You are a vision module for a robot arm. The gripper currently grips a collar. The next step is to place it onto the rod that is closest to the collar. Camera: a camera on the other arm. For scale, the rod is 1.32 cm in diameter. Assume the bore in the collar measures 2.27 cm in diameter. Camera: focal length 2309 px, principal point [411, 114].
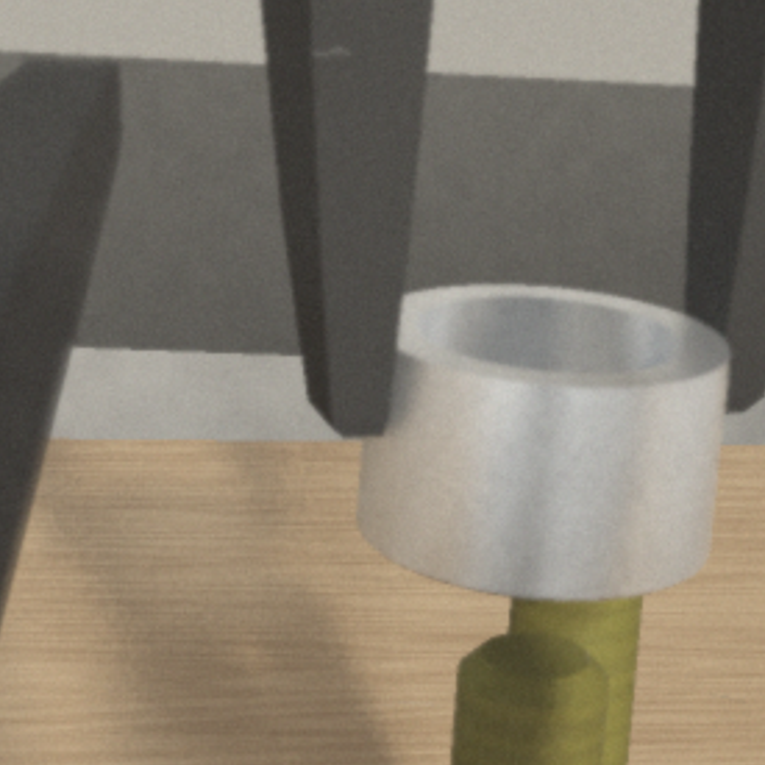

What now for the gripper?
It's lined up and straight, so push it straight on.
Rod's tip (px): [535, 654]
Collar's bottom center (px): [532, 532]
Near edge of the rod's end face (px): [533, 677]
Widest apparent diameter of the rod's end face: 110 px
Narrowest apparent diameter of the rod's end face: 45 px
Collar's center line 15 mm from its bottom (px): [546, 363]
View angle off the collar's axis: 69.5°
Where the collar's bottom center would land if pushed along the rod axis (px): [522, 655]
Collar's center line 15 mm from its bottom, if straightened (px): [545, 363]
